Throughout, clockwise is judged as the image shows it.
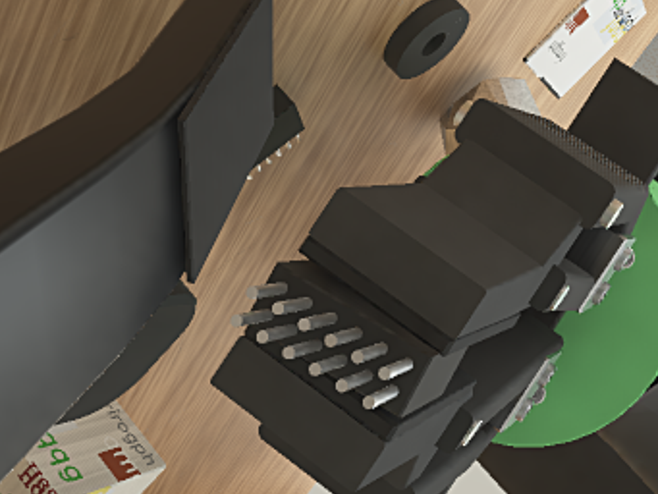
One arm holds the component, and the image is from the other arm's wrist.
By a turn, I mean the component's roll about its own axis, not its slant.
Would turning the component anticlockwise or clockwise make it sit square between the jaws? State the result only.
Clockwise
